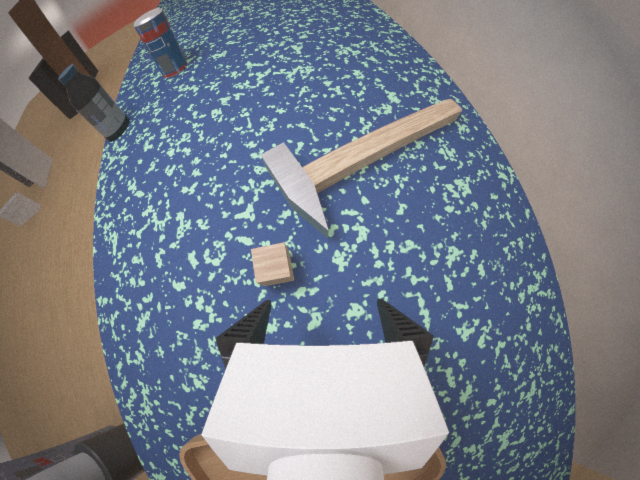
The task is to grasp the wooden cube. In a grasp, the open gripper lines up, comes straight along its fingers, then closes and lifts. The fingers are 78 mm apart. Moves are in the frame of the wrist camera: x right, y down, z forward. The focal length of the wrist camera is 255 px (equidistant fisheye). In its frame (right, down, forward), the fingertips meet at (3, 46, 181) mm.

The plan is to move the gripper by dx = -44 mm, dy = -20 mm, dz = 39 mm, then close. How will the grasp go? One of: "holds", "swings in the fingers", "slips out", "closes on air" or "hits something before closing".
holds

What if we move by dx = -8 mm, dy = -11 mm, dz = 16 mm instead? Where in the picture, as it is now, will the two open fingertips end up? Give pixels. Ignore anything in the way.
(264, 284) and (363, 283)
